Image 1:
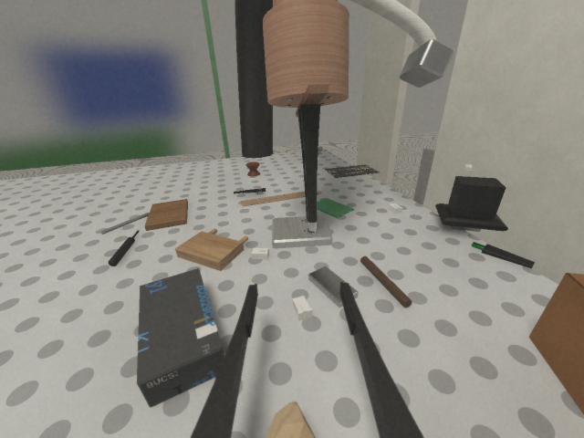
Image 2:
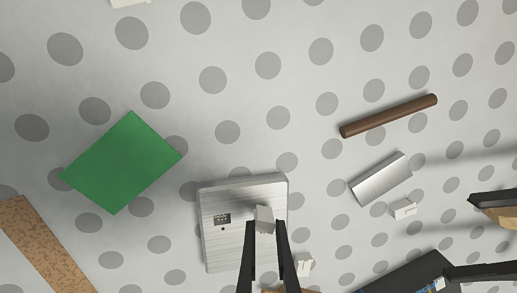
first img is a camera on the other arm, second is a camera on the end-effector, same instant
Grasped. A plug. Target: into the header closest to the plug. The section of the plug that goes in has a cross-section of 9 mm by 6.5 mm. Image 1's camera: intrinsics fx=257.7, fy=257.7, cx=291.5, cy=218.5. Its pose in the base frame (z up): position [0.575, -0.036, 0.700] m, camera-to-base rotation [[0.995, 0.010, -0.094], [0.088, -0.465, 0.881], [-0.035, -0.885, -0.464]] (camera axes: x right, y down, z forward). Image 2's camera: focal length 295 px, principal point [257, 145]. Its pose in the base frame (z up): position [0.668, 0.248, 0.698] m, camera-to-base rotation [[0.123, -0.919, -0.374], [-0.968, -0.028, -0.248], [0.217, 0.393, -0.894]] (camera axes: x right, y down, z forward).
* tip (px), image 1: [313, 229]
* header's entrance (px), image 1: [310, 230]
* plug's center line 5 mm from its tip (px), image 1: [313, 225]
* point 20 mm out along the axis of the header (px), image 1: [310, 213]
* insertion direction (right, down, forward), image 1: [0.04, 0.89, 0.46]
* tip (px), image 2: [262, 210]
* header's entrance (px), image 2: [262, 213]
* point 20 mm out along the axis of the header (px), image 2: [271, 236]
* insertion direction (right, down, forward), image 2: [-0.22, -0.39, 0.89]
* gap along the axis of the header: 0.8 mm
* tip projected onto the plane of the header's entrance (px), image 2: [262, 209]
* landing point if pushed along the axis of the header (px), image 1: [313, 230]
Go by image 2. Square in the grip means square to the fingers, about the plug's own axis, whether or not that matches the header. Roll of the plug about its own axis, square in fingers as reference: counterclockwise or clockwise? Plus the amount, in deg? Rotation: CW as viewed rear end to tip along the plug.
18° clockwise
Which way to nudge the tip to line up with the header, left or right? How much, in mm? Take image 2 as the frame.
0.8 mm left
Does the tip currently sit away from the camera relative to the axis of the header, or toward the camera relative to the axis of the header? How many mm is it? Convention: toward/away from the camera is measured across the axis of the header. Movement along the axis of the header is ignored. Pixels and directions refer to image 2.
2.5 mm toward
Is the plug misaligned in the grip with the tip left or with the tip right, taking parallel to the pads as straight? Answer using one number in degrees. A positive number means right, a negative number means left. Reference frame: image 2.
-4
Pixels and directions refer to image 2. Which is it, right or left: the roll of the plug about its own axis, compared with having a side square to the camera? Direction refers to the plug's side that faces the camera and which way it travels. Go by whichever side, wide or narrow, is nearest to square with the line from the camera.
right
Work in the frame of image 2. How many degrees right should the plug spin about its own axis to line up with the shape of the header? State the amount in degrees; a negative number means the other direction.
-18
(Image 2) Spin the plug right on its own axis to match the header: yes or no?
no
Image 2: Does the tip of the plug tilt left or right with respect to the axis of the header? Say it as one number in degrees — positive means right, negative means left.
+8
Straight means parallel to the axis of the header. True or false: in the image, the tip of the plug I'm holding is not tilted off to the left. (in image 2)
True
